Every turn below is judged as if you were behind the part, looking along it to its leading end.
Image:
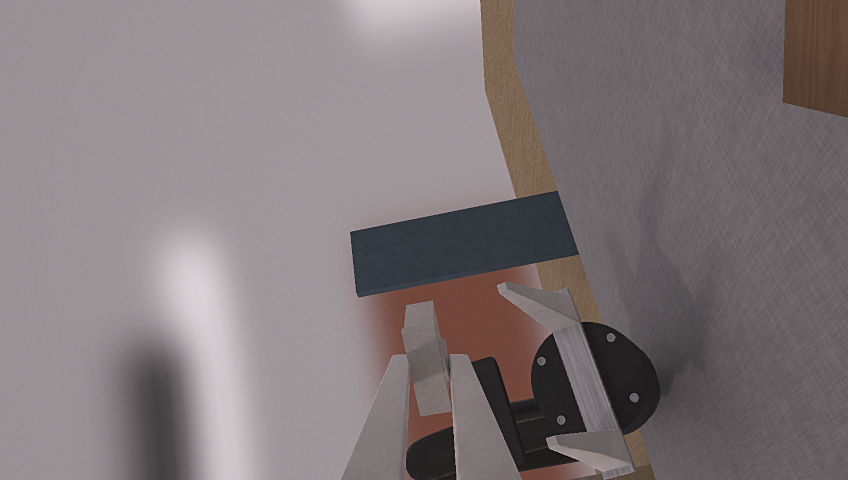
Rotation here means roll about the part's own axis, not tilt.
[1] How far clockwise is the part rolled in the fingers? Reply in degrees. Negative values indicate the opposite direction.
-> -10.7
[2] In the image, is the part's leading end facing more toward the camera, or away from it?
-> Away
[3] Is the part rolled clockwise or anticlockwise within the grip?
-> Anticlockwise
